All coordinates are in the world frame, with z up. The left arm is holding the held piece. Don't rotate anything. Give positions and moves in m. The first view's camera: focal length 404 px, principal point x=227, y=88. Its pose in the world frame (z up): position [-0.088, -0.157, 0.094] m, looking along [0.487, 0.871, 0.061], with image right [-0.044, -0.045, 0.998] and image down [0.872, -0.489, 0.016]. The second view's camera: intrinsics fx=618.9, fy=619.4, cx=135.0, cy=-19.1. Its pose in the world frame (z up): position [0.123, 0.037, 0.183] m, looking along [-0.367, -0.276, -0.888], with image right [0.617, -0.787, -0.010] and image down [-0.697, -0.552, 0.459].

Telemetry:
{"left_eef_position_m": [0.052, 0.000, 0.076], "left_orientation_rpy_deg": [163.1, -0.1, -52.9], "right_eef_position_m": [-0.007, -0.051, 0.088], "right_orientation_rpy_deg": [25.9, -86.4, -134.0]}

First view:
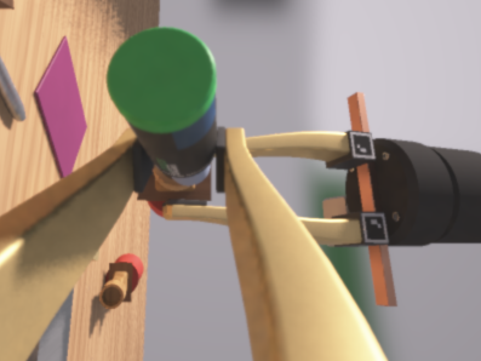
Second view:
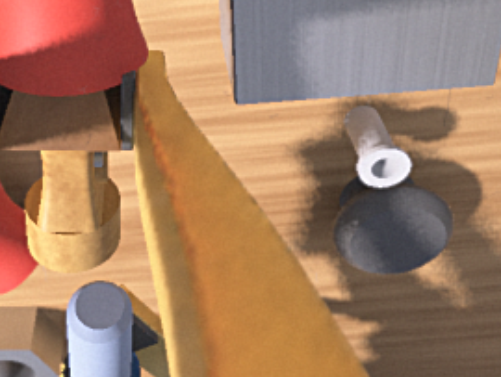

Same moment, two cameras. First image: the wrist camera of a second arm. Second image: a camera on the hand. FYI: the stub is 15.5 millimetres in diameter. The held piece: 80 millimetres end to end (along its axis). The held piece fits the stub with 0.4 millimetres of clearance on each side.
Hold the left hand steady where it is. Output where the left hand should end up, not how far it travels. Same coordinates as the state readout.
[0.052, 0.000, 0.076]

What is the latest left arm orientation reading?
[163.1, -0.1, -52.9]
